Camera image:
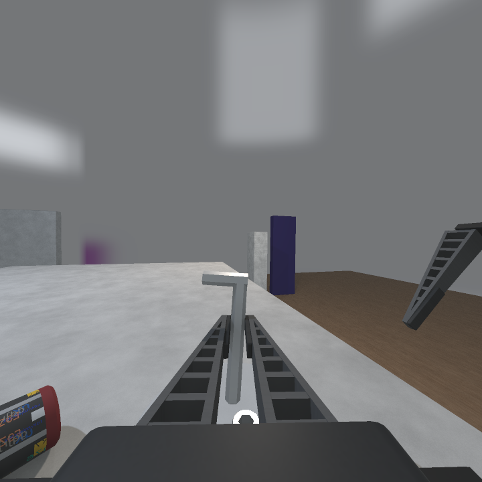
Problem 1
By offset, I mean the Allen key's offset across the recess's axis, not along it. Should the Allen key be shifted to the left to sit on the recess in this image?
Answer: No
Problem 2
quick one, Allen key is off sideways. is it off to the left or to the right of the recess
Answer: to the left
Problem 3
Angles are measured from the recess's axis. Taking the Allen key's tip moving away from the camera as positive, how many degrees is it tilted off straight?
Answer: -12°
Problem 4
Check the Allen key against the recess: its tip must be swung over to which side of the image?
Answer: Right
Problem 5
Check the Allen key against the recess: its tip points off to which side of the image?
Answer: Left
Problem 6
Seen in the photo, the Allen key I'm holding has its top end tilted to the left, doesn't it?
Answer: No
